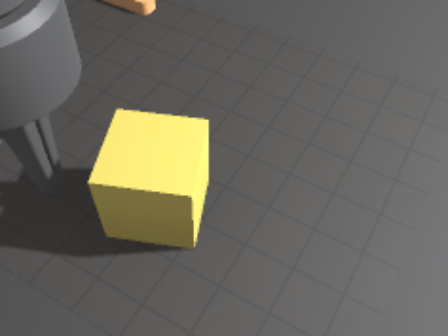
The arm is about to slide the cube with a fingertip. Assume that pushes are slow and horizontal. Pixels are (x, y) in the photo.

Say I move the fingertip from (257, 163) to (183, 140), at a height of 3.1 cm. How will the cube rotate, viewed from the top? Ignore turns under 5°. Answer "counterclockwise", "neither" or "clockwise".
counterclockwise
